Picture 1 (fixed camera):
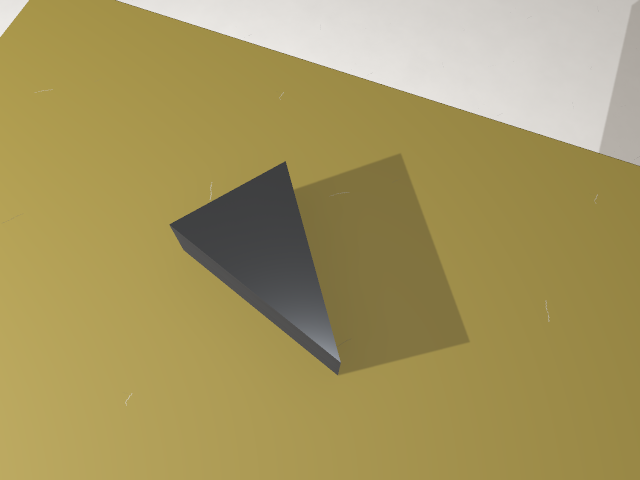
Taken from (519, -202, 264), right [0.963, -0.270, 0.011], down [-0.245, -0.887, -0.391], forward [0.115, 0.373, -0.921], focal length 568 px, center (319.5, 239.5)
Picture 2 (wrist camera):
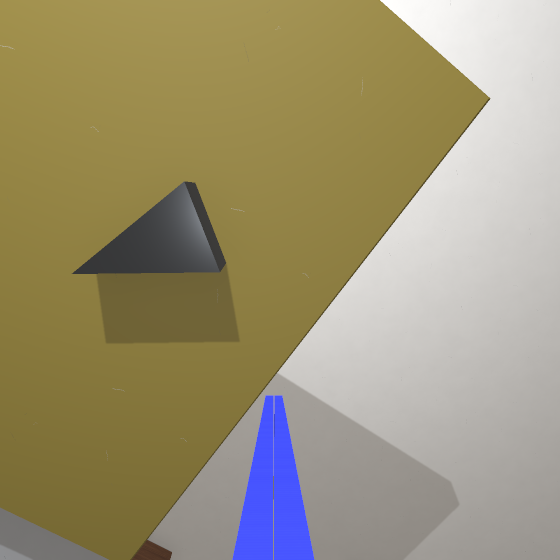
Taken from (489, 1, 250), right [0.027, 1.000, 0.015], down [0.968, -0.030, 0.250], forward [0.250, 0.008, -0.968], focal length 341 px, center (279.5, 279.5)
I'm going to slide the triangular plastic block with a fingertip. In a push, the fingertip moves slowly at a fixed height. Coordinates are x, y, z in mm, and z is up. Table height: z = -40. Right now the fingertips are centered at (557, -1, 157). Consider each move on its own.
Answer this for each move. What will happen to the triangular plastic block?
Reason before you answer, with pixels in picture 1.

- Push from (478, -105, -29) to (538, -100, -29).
Center of mass: (265, 256)
Path: (189, 312) to (297, 275)
Looking along the push, its line passes 14 mm right of the center of mass.
Pushing on the right turns it counterclockwise.
Answer: It slides, and turns counterclockwise by about 35° (seen from above).

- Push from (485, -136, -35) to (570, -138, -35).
Center of mass: (265, 256)
Path: (218, 368) to (372, 328)
Looking along the push, its line passes 49 mm right of the center of mass.
Pushing on the right turns it counterclockwise.
Answer: It slides, and turns counterclockwise by about 30° (seen from above).

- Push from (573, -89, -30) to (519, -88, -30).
Center of mass: (265, 256)
Path: (352, 242) to (258, 264)
The line of the push goes through the center of mass.
That leaves almost no lever to turn it.
Answer: It slides along with almost no turn.

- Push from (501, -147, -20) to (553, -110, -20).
Center of mass: (265, 256)
Path: (248, 374) to (328, 279)
Looking along the push, its line passes 35 mm right of the center of mass.
Pushing on the right turns it counterclockwise.
Answer: It slides, and turns counterclockwise by about 35° (seen from above).

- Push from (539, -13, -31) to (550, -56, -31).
Center of mass: (265, 256)
Path: (263, 146) to (298, 202)
Looking along the push, its line passes 34 mm left of the center of mass.
Pushing on the left turns it clockwise.
Answer: It slides, and turns clockwise by about 15° (seen from above).

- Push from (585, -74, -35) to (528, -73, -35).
Center of mass: (265, 256)
Path: (364, 218) to (268, 240)
Looking along the push, its line passes 15 mm right of the center of mass.
Pushing on the right turns it counterclockwise.
Answer: It slides, and turns counterclockwise by about 25° (seen from above).

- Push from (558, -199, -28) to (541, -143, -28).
Center of mass: (265, 256)
Path: (390, 451) to (324, 349)
The line of the push goes through the center of mass.
That leaves almost no lever to turn it.
Answer: It slides along with almost no turn.

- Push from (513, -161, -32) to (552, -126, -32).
Center of mass: (265, 256)
Path: (281, 400) to (335, 314)
Looking along the push, its line passes 48 mm right of the center of mass.
Pushing on the right turns it counterclockwise.
Answer: It slides, and turns counterclockwise by about 25° (seen from above).
